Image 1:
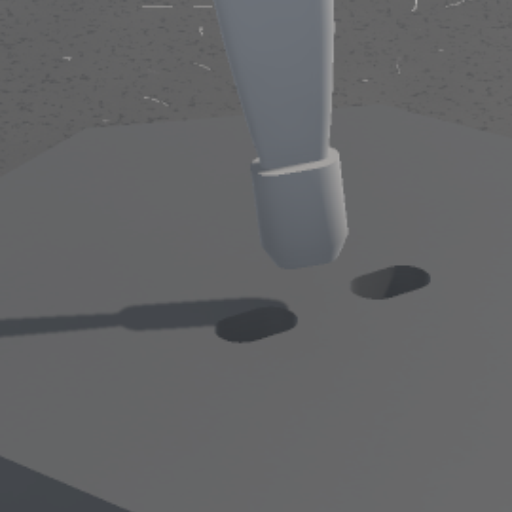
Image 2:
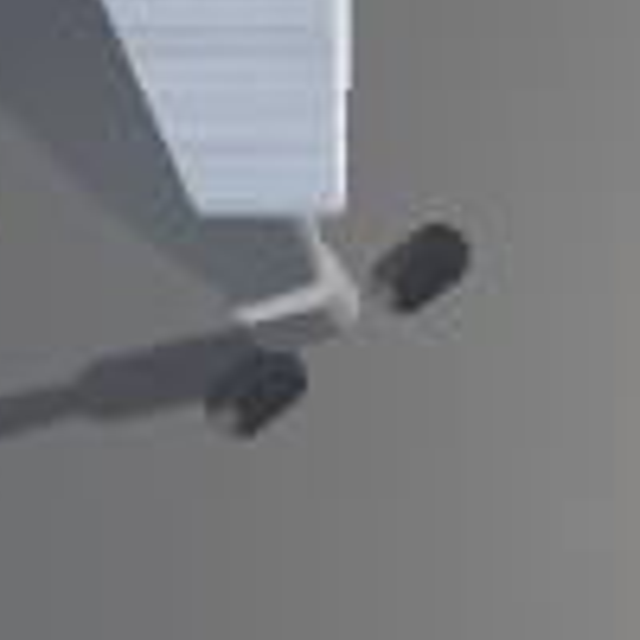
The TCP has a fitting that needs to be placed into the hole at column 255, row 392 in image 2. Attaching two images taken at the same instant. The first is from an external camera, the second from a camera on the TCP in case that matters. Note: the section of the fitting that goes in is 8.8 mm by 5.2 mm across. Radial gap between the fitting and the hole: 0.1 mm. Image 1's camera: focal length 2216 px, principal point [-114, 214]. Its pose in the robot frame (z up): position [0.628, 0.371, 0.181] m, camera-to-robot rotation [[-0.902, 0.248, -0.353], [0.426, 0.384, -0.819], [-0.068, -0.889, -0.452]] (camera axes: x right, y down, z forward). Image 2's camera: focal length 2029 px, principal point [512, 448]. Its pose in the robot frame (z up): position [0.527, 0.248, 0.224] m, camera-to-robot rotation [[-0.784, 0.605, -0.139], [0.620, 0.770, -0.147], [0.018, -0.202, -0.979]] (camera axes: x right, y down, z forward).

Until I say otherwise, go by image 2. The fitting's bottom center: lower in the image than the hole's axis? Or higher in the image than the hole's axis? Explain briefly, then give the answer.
Bottom at [310, 320], hole at [255, 392]
Gap along the axis ≈ 5.5 mm
Pushed straight in, it lands at [315, 338]
Its miss has a component of 53.9 px up in the image
Scale that way ≈ 12.22 px/mm
Offset = 53.9 / 12.22 = 4.4 mm
=> Higher
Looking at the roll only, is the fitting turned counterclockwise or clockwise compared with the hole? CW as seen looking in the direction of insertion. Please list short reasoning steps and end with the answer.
Across its bottom, its midline runs from [270, 330] to [349, 310]
Matched to the hole, that would run from [277, 345] to [342, 294]
So it's rolled about 25° clockwise
=> Clockwise
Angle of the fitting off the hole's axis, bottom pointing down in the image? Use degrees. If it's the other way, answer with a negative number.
0
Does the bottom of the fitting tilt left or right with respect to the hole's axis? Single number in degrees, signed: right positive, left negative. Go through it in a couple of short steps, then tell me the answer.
Bottom at [310, 320]
50 mm back along its center line: [118, 80]
If it were straight, that would be at [234, 71]
The difference has a component of 117.6 px left
At about 18.92 px/mm, that's 117.6 / 18.92 = 6.2 mm
Its top leans asin(6.2 / 50) = 7° that way, so its bottom points right
=> 7
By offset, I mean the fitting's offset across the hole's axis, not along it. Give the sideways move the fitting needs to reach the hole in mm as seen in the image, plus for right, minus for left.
-4.7 mm
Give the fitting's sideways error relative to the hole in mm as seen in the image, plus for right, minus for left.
+4.7 mm
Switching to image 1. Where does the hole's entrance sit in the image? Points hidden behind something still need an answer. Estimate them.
[256, 324]
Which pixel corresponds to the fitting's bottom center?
[306, 257]
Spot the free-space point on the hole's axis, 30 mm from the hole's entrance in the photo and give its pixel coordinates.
[258, 50]
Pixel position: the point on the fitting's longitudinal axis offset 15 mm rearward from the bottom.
[290, 124]
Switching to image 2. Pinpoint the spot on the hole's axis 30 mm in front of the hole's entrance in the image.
[206, 286]
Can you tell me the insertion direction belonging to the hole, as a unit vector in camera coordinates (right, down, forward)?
[-0.02, 0.20, 0.98]
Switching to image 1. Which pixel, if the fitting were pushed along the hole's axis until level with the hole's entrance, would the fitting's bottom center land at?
[305, 305]
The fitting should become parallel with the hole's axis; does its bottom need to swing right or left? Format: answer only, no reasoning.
Left
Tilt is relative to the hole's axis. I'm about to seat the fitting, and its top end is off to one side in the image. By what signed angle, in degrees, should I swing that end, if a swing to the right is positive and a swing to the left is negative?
7°
